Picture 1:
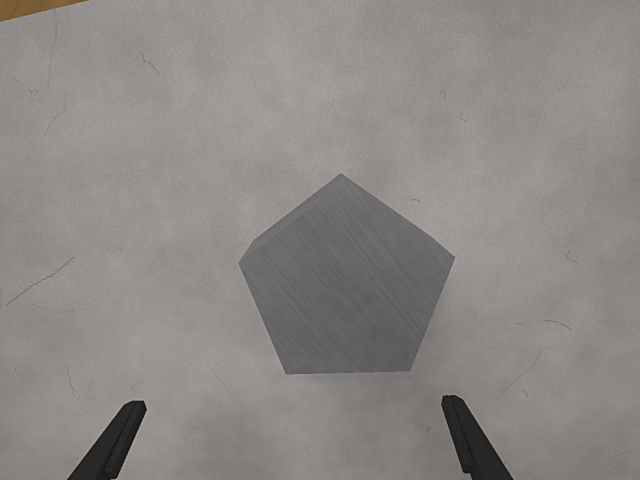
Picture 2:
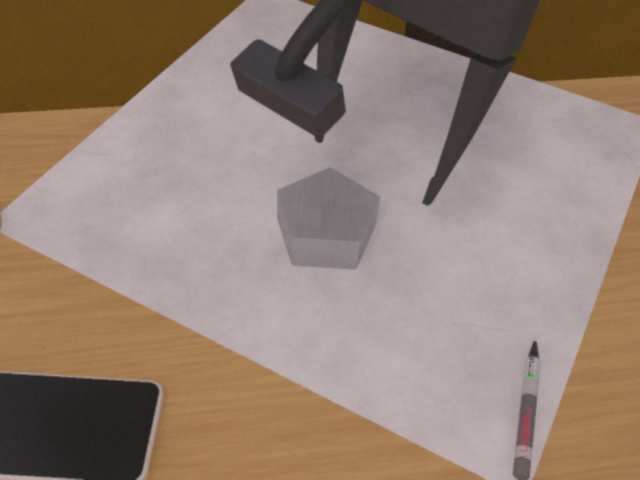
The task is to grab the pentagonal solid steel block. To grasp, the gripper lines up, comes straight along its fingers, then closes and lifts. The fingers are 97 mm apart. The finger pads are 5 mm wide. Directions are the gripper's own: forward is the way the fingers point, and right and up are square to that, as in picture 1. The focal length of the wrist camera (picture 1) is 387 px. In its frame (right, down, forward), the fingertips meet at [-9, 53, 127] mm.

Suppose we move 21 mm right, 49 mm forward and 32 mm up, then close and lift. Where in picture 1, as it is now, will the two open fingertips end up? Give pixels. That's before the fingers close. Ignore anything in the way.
[227, 243] and [470, 239]

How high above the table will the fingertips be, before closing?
28 mm

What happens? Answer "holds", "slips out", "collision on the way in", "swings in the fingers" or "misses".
slips out

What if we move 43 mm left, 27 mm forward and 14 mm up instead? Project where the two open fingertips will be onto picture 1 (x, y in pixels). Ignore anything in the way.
[48, 319] and [310, 314]

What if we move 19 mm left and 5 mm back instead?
[81, 418] and [386, 413]
